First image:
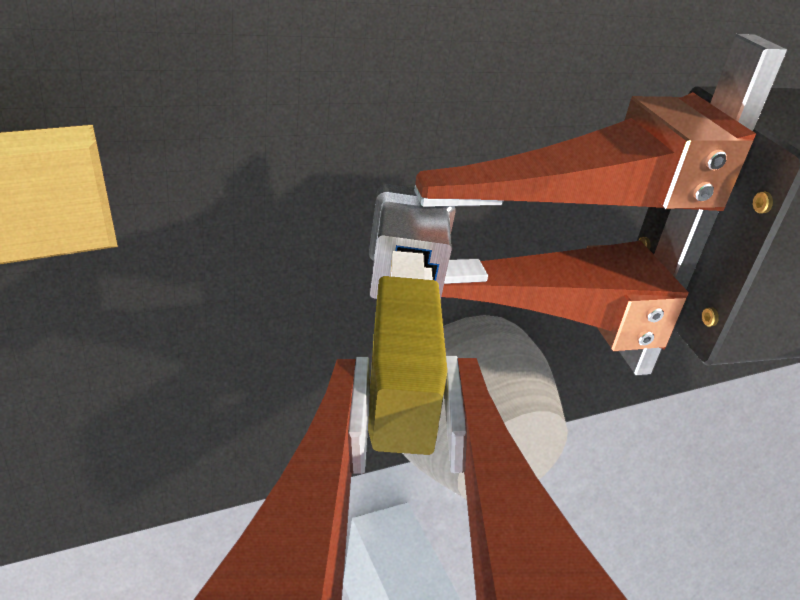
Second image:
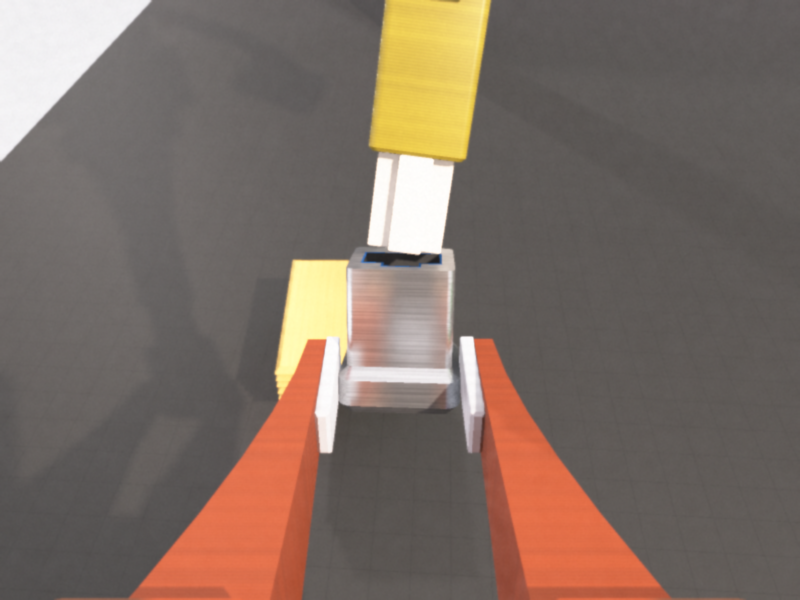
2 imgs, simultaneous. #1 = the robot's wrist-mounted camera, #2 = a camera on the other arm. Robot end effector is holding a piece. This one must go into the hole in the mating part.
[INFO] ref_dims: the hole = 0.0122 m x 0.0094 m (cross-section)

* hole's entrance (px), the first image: (409, 272)
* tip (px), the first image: (405, 275)
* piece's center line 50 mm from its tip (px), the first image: (406, 419)
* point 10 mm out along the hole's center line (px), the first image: (408, 298)
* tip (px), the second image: (403, 245)
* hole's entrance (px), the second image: (402, 258)
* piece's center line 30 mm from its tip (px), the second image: (429, 53)
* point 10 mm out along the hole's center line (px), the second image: (403, 196)
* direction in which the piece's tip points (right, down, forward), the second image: [-0.13, 0.95, 0.29]
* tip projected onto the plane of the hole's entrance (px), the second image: (403, 256)
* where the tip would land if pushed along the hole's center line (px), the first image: (405, 270)

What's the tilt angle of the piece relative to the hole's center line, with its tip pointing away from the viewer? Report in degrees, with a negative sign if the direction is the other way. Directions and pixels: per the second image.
1

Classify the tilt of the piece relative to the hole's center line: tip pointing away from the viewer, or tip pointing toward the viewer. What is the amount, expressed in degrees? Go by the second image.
away, 1°

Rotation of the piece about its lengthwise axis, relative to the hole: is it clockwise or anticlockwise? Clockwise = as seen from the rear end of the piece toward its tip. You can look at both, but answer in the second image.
anticlockwise

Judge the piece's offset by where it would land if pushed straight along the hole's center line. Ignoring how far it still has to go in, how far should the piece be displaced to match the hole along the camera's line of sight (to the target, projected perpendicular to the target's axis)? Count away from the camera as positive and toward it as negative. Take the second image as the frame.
-1.0 mm

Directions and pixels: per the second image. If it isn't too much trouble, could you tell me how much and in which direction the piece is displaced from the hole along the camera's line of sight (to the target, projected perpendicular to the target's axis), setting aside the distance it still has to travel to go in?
1.0 mm away from the camera

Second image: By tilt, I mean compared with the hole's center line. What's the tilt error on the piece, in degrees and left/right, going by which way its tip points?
7° left

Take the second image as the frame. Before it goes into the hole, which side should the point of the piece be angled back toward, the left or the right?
It should be angled back toward the right.
